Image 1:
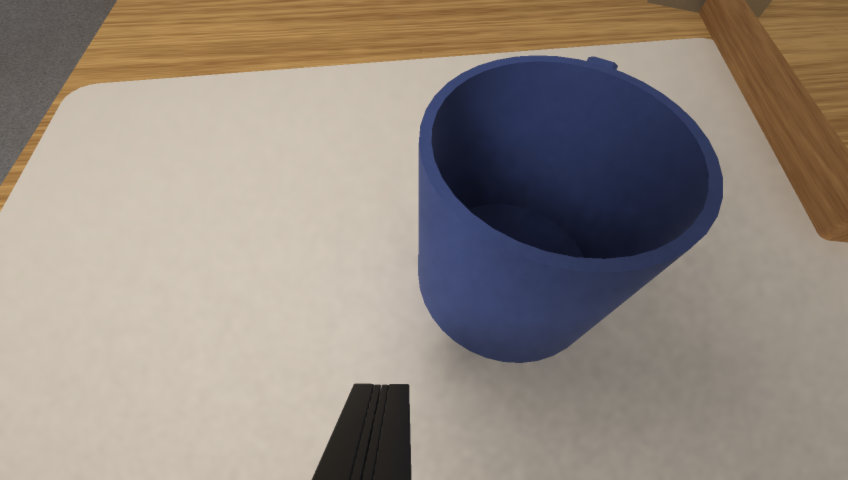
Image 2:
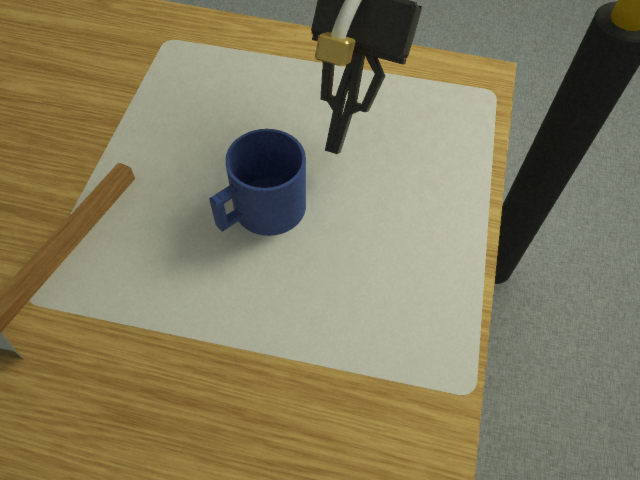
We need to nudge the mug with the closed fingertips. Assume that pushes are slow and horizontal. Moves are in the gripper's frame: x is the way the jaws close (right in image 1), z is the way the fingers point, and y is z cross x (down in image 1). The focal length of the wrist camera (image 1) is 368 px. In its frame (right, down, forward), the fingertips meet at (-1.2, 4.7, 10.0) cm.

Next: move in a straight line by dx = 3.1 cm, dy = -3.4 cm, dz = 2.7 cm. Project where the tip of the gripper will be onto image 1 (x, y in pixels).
(484, 272)

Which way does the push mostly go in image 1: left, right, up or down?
up

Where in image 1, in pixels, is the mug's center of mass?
(528, 222)

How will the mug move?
It slides along with almost no turn.
